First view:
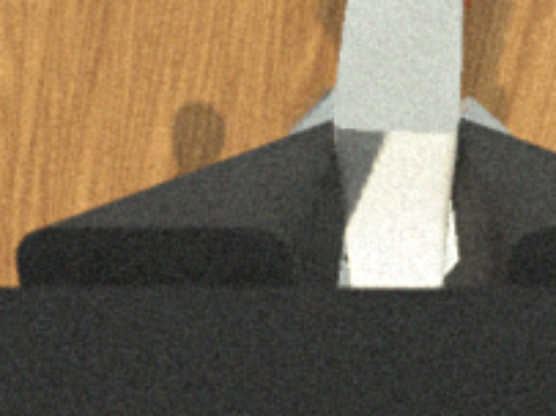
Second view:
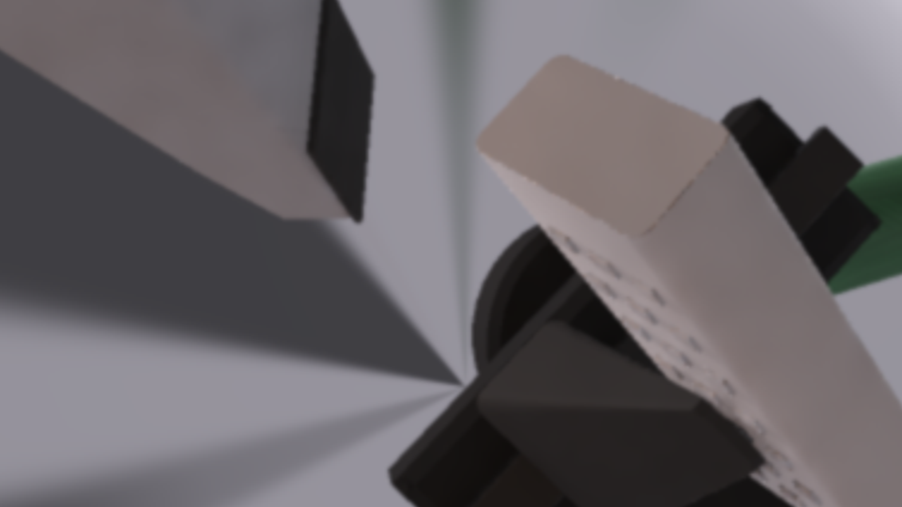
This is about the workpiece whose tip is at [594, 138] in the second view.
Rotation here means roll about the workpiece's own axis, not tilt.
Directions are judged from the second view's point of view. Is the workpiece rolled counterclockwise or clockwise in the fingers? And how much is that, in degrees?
counterclockwise, 4°
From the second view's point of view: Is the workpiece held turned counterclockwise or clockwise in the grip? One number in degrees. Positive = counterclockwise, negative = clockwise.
4
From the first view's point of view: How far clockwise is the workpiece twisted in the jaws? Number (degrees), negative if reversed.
4
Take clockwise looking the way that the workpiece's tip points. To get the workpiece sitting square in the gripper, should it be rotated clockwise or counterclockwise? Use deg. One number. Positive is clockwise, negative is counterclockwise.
-4
